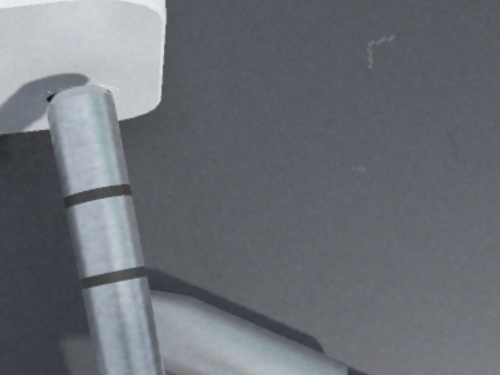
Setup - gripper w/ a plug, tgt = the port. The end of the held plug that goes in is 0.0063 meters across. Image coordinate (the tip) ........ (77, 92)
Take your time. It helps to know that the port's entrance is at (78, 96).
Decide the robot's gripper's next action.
Tilt the plug's back end 5.7° to the left, pivoting on its tip. Move the plug 11 mm further from the camera. Then guide it straight in.
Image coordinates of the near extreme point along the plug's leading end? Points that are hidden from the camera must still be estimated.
(76, 86)
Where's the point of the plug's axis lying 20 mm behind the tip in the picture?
(119, 309)
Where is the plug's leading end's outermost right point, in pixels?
(101, 87)
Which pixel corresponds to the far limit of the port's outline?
(79, 103)
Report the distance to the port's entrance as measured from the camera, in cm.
9.7 cm
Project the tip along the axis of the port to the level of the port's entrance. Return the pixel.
(75, 69)
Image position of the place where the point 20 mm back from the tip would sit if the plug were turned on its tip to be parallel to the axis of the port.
(98, 312)
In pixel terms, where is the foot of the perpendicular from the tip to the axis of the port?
(80, 116)
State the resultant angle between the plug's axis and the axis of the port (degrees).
5.7°
